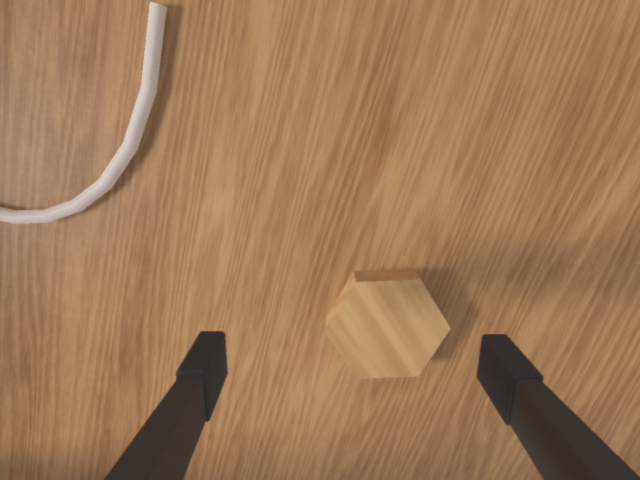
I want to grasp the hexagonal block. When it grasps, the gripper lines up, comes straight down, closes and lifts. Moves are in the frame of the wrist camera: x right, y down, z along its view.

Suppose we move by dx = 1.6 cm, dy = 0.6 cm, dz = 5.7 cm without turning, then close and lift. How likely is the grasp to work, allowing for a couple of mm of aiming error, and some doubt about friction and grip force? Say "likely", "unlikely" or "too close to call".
likely

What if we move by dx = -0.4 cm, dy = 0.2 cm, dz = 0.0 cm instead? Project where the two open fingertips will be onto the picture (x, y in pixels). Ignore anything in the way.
(213, 360) and (465, 363)

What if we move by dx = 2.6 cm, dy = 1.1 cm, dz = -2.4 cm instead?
(308, 427) and (623, 431)
